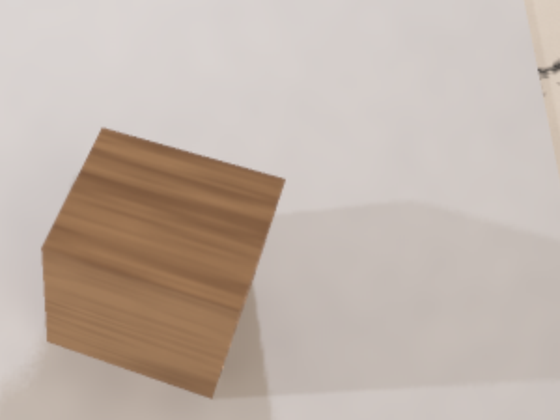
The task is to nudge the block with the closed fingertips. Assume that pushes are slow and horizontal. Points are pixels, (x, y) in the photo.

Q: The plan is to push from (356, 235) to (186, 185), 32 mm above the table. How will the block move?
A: It slides, and turns counterclockwise by about 35° (seen from above).
